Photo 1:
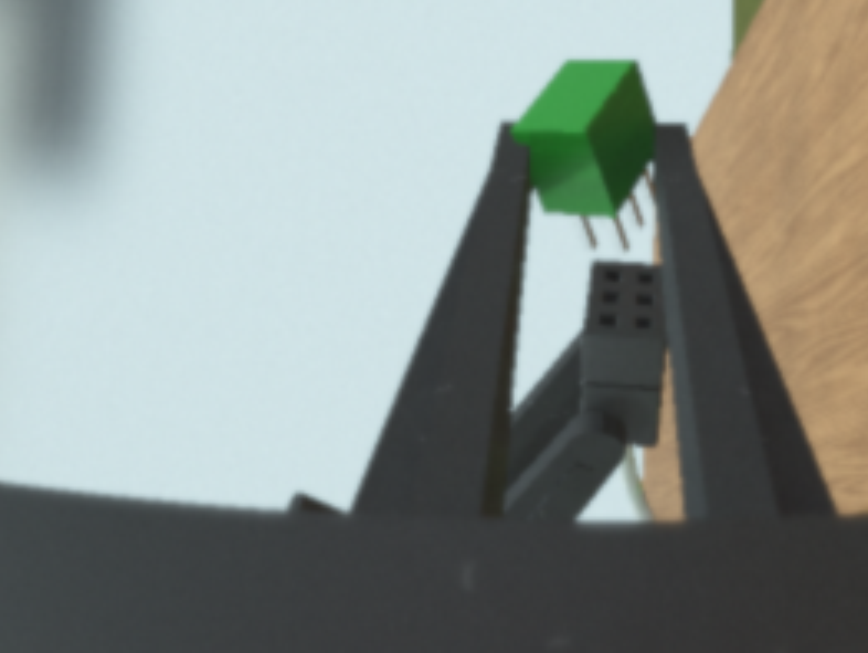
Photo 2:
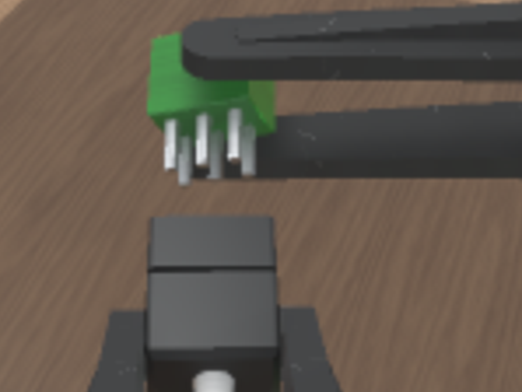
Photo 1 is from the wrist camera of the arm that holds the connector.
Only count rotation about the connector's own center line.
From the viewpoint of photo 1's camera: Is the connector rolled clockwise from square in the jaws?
yes
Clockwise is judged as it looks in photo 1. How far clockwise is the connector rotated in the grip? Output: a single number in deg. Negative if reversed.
26
